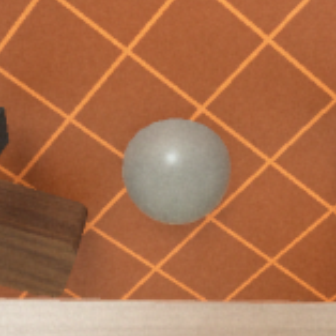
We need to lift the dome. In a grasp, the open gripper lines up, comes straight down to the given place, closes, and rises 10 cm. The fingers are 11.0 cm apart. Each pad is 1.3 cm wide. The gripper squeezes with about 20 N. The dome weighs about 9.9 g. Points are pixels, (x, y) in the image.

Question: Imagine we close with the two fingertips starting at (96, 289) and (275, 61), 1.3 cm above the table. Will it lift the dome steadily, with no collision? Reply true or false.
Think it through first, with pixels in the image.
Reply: Way in: clear.
The fingers overlap it by 0.7 cm from their tips.
They meet a corner or a slope.
That's too steep for friction to hold.
Answer: false
